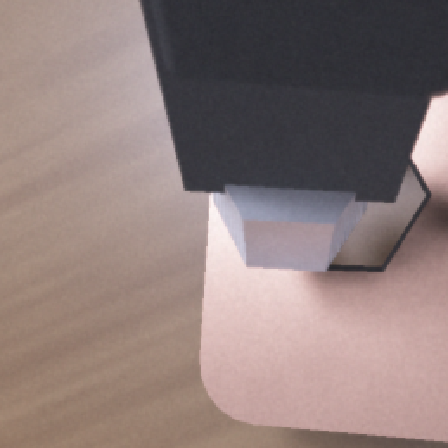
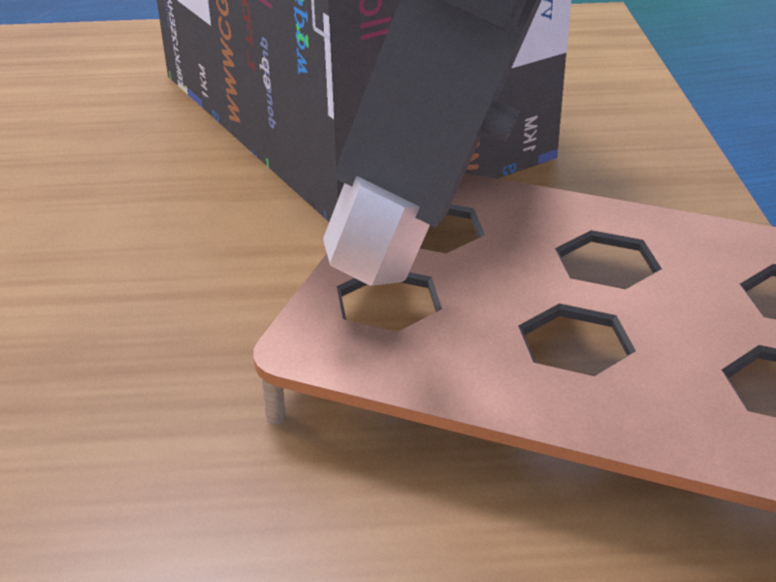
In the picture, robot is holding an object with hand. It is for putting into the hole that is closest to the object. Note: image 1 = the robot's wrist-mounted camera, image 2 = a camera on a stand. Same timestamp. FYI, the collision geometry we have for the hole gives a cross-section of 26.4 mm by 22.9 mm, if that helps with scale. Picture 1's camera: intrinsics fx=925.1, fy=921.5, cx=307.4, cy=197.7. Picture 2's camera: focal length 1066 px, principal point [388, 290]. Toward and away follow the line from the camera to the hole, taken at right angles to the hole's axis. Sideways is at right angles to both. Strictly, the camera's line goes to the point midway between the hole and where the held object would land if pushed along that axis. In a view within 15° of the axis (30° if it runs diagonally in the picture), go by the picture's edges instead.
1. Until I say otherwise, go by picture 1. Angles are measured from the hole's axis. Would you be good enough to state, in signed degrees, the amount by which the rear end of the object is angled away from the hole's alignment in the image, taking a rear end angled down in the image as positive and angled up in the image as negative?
-20°
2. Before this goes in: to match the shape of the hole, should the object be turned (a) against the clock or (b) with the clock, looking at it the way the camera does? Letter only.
b
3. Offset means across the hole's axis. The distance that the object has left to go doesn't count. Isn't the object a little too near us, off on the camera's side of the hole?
No
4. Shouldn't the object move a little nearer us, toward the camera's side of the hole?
Yes
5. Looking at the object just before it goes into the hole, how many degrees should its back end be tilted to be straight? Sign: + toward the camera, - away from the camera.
-11°
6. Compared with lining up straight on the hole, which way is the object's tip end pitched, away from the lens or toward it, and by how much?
Away from the lens, 11°
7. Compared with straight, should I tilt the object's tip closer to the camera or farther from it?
Closer to the camera.
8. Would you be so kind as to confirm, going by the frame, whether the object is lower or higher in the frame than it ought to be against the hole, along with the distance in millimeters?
Lower, 5.7 mm
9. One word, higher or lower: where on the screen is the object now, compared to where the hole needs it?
lower
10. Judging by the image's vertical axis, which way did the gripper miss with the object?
Down
